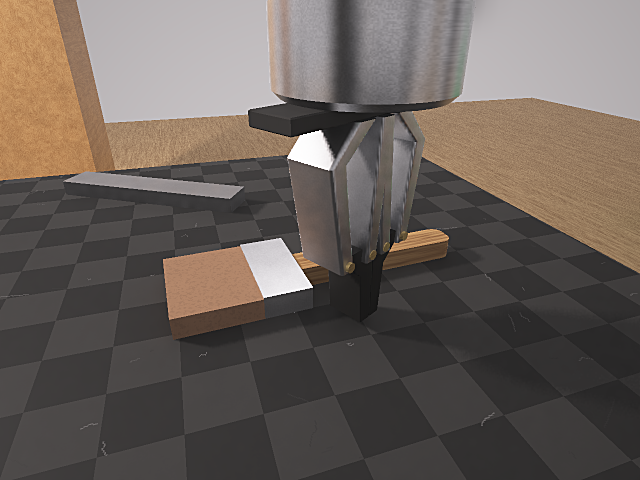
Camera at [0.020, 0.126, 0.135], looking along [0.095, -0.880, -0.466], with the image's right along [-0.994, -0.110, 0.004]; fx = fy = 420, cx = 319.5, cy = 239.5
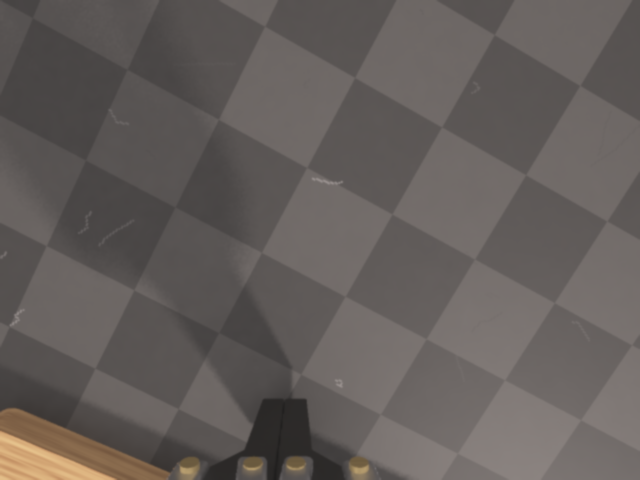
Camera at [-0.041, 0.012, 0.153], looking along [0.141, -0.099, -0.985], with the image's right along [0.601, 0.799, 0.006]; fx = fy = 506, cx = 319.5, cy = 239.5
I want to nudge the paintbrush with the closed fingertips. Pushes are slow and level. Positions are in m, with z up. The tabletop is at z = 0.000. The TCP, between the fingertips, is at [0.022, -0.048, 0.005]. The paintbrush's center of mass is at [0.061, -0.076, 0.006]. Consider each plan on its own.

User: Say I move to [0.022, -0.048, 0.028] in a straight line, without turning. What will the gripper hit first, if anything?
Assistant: Nothing

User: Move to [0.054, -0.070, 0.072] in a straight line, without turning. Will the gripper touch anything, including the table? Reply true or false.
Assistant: false

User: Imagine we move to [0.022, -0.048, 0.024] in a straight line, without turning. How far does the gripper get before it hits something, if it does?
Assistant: All the way

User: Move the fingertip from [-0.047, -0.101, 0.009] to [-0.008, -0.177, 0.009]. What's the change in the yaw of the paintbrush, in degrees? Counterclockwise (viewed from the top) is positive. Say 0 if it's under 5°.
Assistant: 27

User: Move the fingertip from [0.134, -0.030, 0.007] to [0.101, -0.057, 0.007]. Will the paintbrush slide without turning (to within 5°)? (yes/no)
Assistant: yes
